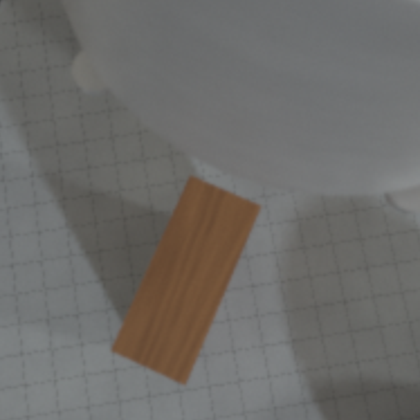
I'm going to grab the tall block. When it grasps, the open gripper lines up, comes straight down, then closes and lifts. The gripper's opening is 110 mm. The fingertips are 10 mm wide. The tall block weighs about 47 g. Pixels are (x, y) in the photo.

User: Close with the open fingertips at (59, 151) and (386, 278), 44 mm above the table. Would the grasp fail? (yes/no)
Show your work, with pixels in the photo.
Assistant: Way in: clear.
The fingers overlap it by 33 mm from their tips.
Width at the pads: 20 mm
Once gripped, the pads press on it head-on.
Weight: about 47 g
Center of mass: (186, 285), 24 mm horizontally from the middle of where it's gripped
The pads can hold that.
Answer: no
